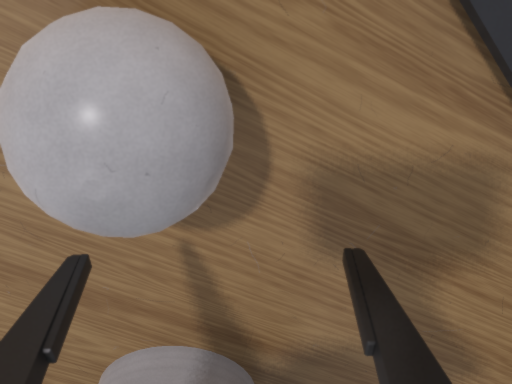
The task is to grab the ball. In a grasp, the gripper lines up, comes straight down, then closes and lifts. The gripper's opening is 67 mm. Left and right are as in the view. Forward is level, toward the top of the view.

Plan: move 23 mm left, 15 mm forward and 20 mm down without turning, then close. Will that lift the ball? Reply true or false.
true

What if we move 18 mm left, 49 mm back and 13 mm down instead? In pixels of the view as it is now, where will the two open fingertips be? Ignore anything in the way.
(75, 337) and (268, 332)

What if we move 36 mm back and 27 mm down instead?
(131, 280) and (319, 275)
